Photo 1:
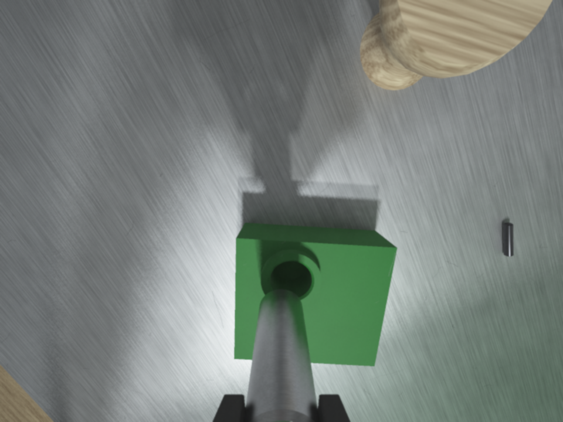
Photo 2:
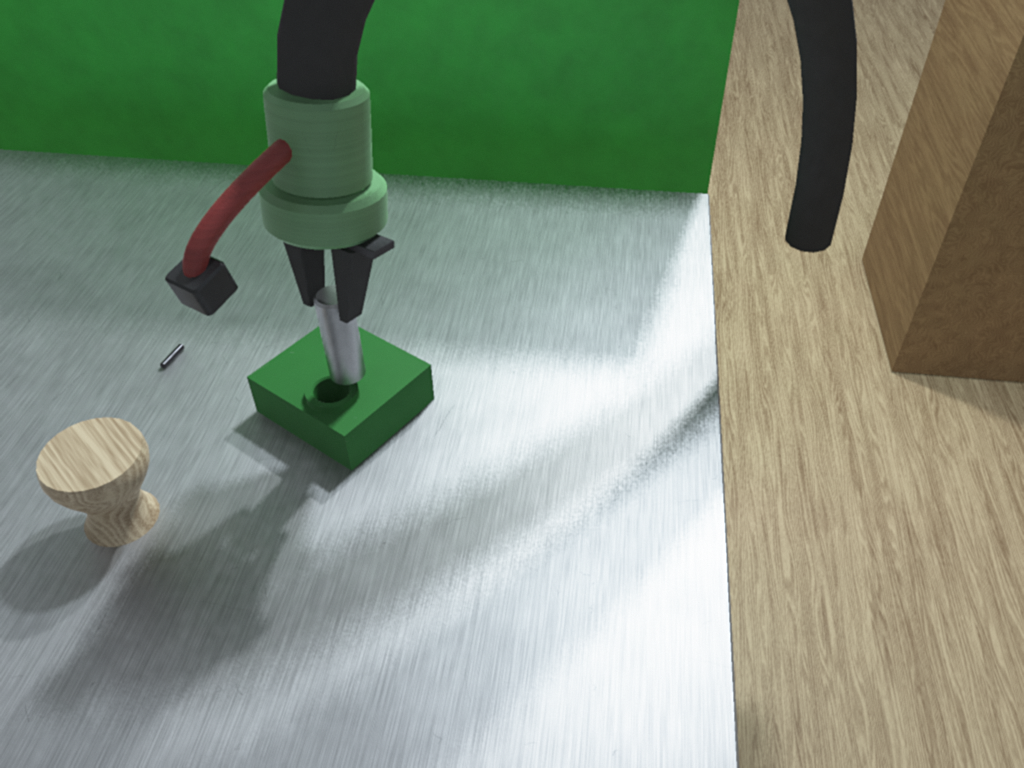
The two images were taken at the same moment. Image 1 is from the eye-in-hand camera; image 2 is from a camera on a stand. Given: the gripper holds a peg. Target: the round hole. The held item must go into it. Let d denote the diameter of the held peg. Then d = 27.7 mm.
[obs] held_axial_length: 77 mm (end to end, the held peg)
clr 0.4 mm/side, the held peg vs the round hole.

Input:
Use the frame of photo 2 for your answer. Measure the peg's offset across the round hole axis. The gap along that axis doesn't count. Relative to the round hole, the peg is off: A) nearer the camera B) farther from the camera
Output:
B
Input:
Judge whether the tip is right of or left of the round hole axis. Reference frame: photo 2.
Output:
right
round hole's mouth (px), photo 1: (291, 281)
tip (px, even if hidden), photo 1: (280, 306)
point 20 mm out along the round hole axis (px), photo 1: (292, 298)
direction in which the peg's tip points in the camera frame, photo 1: [-0.01, -0.24, 0.97]
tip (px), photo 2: (348, 374)
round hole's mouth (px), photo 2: (331, 389)
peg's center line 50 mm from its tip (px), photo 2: (338, 324)
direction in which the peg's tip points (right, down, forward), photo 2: [0.02, 0.73, 0.68]
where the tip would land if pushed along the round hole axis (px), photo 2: (349, 382)
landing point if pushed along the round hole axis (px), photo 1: (281, 299)
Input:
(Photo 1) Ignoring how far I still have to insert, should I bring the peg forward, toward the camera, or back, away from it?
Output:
I should bring it forward.
